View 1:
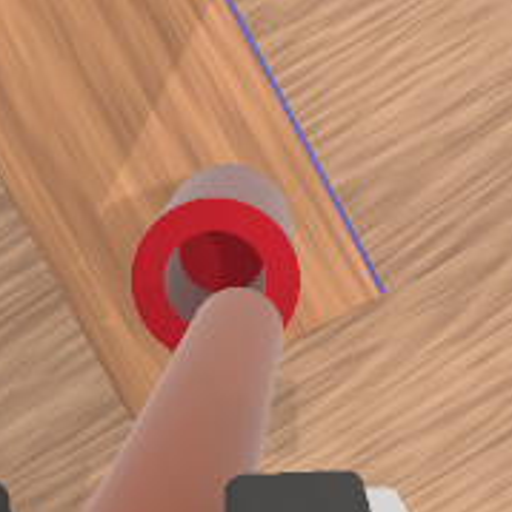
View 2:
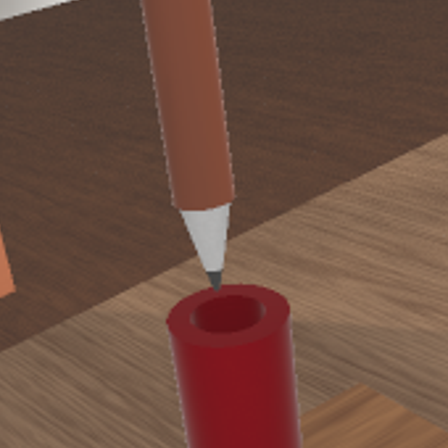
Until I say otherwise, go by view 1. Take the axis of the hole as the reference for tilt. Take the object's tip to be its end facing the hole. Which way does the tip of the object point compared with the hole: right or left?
Right
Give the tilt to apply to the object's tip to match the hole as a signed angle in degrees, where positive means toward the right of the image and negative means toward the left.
-3.1°
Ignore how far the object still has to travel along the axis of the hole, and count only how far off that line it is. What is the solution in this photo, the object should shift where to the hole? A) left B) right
A
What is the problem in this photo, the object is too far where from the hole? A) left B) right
B
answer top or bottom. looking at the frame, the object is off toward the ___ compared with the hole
bottom
